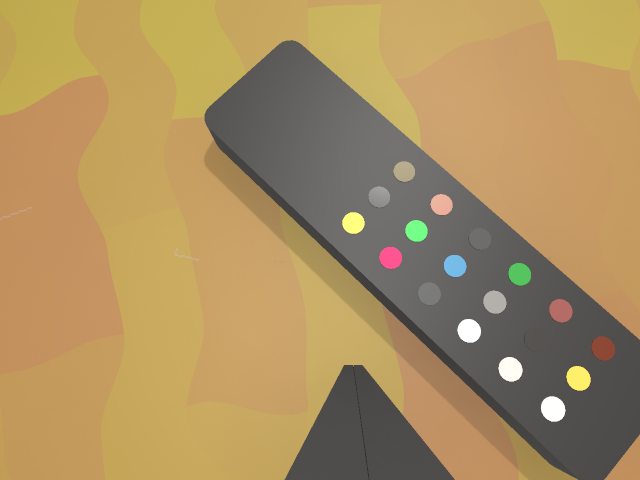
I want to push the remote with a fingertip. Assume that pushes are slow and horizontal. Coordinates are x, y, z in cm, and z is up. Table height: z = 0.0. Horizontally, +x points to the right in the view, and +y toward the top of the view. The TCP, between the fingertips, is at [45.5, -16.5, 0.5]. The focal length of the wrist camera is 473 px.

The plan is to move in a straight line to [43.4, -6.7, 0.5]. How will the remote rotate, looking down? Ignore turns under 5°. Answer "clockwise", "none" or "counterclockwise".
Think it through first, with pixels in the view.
The push goes from [352, 380] to [289, 101].
In the view, it goes mostly up.
The center of mass is at [420, 245].
The push's line passes left of the center of mass.
Pushing up, left of the center of mass, turns it clockwise.
Answer: clockwise
